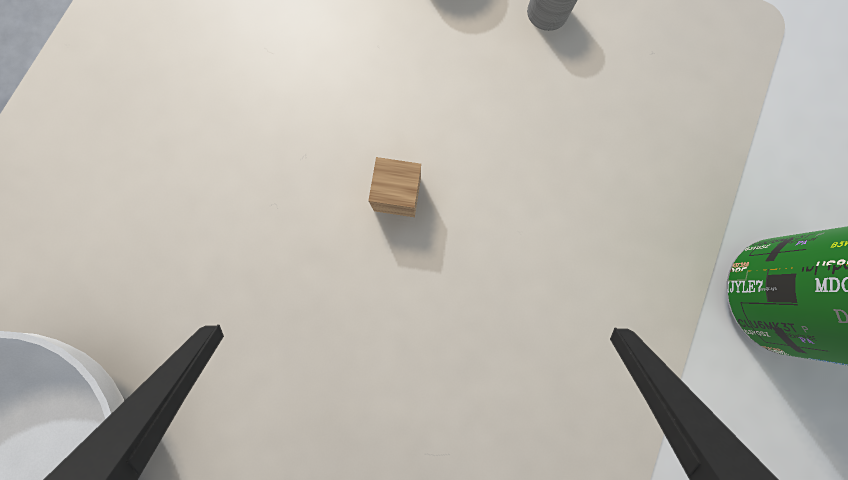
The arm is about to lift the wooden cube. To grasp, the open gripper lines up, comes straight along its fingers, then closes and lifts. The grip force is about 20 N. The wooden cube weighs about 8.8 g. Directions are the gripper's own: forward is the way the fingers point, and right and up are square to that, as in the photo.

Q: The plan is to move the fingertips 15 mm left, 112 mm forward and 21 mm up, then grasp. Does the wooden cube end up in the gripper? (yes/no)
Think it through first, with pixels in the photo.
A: Open fingertips: [285, 139] and [497, 142]
Their height above the table: 32 mm
Way in: clear.
Between the pads: nothing. They close 10 mm to the side of it.
Answer: no

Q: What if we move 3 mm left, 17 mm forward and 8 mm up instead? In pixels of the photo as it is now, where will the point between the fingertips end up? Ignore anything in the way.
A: [409, 272]

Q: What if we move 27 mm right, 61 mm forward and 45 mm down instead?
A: [474, 305]

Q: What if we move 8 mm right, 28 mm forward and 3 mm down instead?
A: [442, 278]

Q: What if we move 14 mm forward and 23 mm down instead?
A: [418, 348]
